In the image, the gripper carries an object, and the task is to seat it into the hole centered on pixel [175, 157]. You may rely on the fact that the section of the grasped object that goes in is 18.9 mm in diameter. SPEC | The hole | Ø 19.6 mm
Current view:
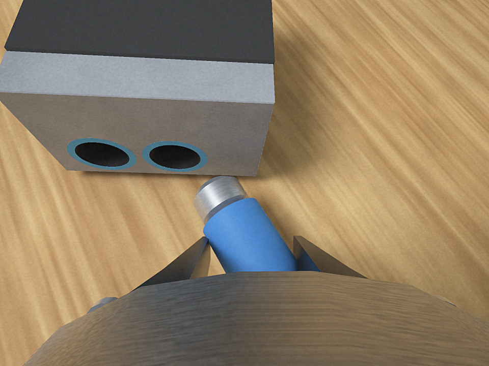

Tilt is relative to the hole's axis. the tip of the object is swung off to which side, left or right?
left

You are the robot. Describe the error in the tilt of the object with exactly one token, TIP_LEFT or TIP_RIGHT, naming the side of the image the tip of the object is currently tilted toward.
TIP_LEFT

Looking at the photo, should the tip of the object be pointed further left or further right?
It should be pointed further right.

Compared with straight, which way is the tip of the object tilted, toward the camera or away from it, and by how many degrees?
Away from the camera, 9°

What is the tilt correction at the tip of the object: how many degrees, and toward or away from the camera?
9° toward the camera

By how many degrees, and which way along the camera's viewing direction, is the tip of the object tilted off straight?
9° away from the camera

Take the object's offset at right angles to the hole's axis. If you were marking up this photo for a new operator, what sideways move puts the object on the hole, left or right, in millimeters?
Left, 14.9 mm

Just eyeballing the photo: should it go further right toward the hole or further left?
It should go further left.

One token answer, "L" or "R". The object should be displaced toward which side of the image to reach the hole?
L
